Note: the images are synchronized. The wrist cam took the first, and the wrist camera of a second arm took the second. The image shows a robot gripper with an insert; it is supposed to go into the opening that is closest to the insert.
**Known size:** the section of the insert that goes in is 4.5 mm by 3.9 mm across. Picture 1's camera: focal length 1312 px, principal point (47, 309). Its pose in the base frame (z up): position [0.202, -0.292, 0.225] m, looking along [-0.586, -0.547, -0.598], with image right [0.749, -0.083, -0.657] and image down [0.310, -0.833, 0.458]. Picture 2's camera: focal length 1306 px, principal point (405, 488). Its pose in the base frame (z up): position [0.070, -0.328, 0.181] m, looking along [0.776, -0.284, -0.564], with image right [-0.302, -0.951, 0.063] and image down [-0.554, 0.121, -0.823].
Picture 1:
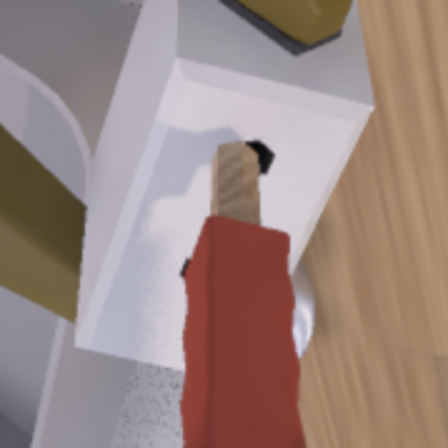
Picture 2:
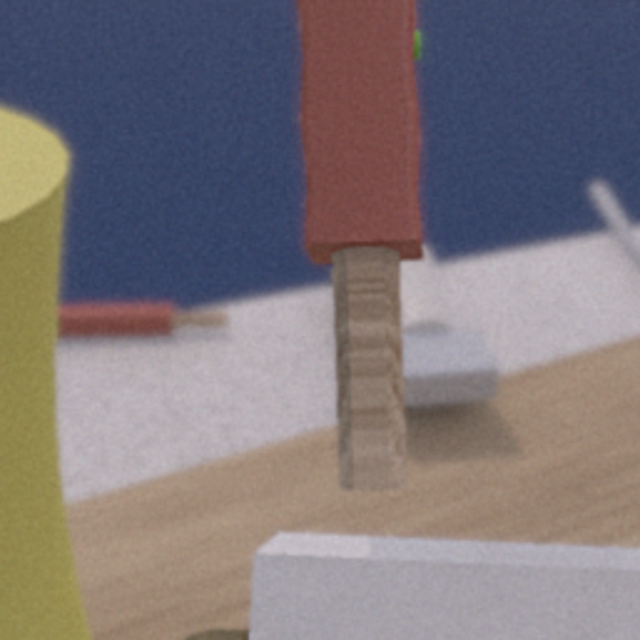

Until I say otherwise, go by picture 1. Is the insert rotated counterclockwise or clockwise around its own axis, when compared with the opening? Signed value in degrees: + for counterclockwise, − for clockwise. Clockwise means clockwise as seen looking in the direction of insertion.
1
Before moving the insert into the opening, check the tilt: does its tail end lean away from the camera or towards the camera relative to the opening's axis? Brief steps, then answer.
If it were straight, the insert would be seen about 37° from end-on
It's seen about 33° from end-on
Its tail end leans 37 - 33 = 4° towards the camera, so its tip points away from the camera
So: Towards
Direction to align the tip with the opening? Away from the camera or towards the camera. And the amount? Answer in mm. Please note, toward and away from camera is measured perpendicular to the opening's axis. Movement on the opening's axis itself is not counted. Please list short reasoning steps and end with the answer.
Picture 1: tip at (234, 158), opening at (250, 159)
Picture 2: tip at (373, 490), opening at (399, 538)
Let g be the gap along the axis, d the offset away from picture 1's camera, and s the offset to the right in picture 1
s ≈ -1.5 mm
In picture 1 it looks -0.1 mm out along the axis: 0.61 g + 0.8 d + 0.01 s = -0.1
In picture 2 it looks 3.1 mm out along the axis: 1.0 g - 0.01 s = 3.1
Solving: g = 3.1 mm, d = -2.5 mm
So: Away, 2.5 mm
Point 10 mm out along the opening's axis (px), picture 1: (253, 225)
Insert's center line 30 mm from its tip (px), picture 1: (238, 369)
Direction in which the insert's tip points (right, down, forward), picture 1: [0.10, -0.63, 0.77]
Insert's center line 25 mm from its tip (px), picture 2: (361, 112)
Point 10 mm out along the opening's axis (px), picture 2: (406, 391)
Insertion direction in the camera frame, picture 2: [-0.04, 1.00, -0.04]
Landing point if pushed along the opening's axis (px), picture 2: (371, 536)
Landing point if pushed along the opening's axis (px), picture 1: (233, 139)
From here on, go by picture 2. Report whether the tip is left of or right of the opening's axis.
Left
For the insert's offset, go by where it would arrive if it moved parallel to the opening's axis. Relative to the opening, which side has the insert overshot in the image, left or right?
Left
